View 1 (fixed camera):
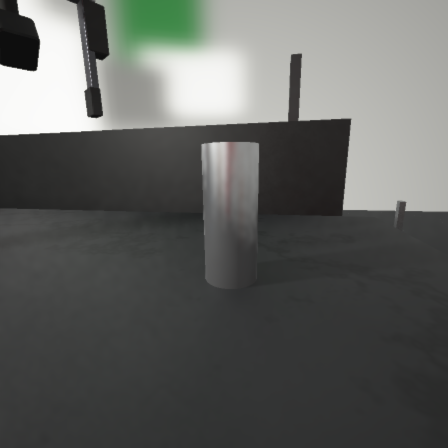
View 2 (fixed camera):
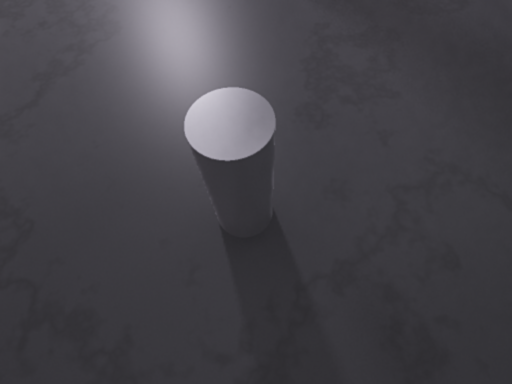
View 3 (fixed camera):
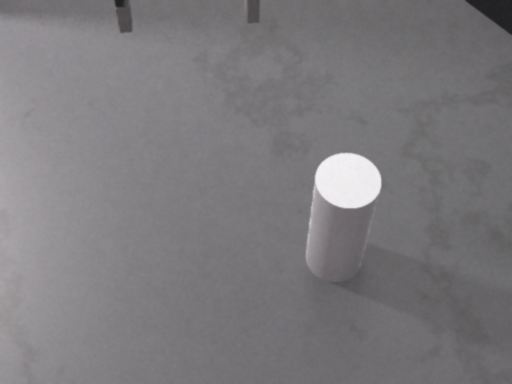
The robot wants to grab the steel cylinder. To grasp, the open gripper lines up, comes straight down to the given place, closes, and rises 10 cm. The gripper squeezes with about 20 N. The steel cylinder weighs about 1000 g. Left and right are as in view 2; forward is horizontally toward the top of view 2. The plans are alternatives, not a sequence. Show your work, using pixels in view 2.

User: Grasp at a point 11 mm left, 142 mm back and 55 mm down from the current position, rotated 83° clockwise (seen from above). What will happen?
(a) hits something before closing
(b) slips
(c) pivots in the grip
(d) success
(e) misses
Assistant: Open fingertips: (194, 202) and (279, 103)
Their height above the table: 74 mm
Way in: clear.
The fingers overlap it by 26 mm from their tips.
Width at the pads: 41 mm
Once gripped, the pads press on it head-on.
Weight: about 1000 g
Center of mass: (239, 177), 1 mm horizontally from the middle of where it's gripped
The pads can hold that.
Answer: d

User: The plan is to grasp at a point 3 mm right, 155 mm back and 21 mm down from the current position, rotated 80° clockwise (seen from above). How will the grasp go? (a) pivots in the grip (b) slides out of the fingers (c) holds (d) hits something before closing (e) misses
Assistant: Open fingertips: (215, 198) and (312, 71)
Their height above the table: 108 mm
Way in: clear.
Between the pads: nothing. They close 7 mm short of it.
Answer: e

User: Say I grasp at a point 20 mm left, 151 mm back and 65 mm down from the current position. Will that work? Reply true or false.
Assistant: Open fingertips: (180, 136) and (277, 215)
Their height above the table: 64 mm
Way in: clear.
The fingers overlap it by 36 mm from their tips.
Width at the pads: 40 mm
Once gripped, the pads press on it about 5° from head-on.
Weight: about 1000 g
Center of mass: (239, 177), 8 mm horizontally from the middle of where it's gripped
The pads can hold that.
Answer: true

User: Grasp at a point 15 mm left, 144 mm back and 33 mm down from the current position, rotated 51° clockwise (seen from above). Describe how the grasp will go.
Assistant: Open fingertips: (219, 197) and (237, 65)
Their height above the table: 96 mm
Way in: clear.
The fingers overlap it by 4 mm from their tips.
Width at the pads: 40 mm
Once gripped, the pads press on it head-on.
Weight: about 1000 g
Center of mass: (239, 177), 1 mm horizontally from the middle of where it's gripped
The pads can hold that.
Answer: It's held firmly, and lifts cleanly.

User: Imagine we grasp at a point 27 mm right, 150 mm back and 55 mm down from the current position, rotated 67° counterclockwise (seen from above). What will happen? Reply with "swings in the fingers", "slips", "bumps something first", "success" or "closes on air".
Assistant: Open fingertips: (248, 188) and (377, 133)
Their height above the table: 74 mm
Way in: a finger hits the steel cylinder at (221, 154).
Answer: bumps something first
